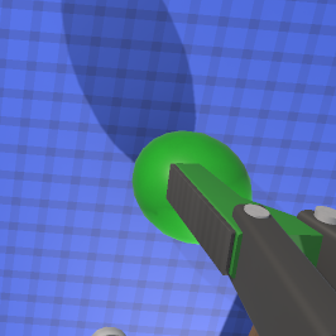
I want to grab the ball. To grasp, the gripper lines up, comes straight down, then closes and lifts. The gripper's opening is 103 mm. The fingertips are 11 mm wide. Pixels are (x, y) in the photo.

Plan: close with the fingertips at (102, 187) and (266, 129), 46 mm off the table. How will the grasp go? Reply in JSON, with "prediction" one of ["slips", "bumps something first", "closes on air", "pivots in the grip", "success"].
{"prediction": "slips"}
